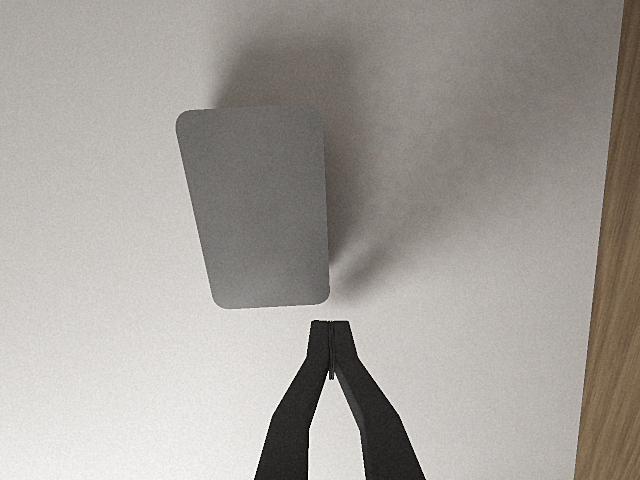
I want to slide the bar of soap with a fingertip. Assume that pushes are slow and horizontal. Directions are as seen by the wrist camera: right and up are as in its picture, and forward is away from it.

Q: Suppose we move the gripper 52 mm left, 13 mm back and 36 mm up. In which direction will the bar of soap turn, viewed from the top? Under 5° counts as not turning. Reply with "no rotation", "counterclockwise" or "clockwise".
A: clockwise
